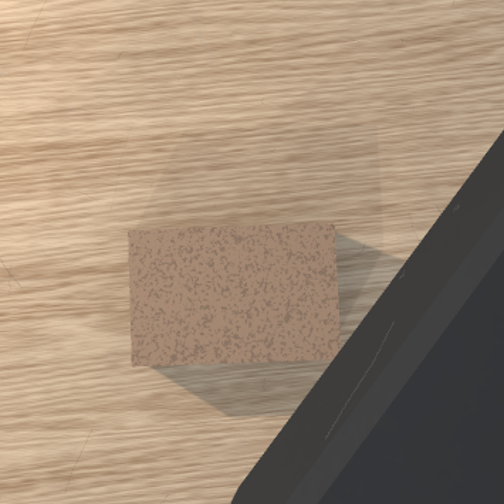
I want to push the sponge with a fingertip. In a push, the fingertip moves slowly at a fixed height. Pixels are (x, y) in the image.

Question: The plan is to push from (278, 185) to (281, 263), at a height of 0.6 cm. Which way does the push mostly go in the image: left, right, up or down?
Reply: down

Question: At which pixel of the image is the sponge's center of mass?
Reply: (232, 293)

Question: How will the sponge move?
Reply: It slides, and turns clockwise by about 20° (seen from above).
